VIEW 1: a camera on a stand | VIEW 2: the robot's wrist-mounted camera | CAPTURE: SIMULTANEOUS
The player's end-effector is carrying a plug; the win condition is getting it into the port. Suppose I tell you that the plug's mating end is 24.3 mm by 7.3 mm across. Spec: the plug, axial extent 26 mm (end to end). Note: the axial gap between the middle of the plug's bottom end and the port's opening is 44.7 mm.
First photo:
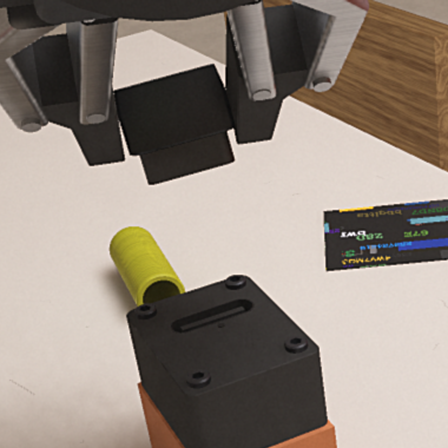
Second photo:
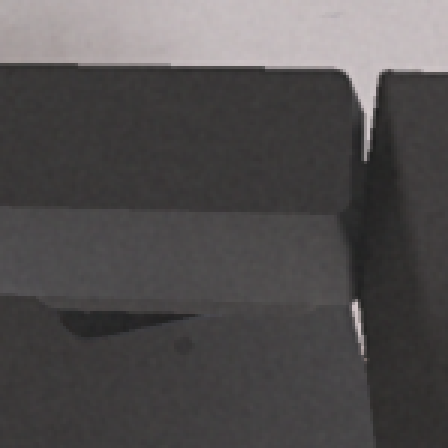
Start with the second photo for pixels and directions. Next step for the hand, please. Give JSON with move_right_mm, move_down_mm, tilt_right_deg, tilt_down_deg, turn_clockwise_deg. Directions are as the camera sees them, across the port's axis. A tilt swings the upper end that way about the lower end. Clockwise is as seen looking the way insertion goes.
{"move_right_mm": -1.4, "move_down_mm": 0.1, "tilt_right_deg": 5, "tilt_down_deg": 17, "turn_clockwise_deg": -15}

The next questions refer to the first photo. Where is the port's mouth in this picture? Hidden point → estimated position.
(212, 315)

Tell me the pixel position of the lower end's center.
(192, 173)

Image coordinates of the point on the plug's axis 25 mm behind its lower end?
(165, 80)

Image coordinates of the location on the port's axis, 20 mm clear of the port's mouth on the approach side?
(201, 255)

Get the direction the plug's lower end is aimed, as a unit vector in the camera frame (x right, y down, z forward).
[0.25, 0.93, 0.29]

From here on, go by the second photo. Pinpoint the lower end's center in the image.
(179, 268)

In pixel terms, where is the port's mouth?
(170, 282)

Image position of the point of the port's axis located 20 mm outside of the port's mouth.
(167, 277)

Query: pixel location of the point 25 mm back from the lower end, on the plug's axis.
(142, 141)

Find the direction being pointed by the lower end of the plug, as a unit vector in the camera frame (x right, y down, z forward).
[0.08, 0.50, 0.86]

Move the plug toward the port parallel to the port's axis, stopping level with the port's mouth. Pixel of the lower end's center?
(183, 282)

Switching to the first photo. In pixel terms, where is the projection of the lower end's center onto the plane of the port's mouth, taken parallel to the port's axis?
(216, 314)
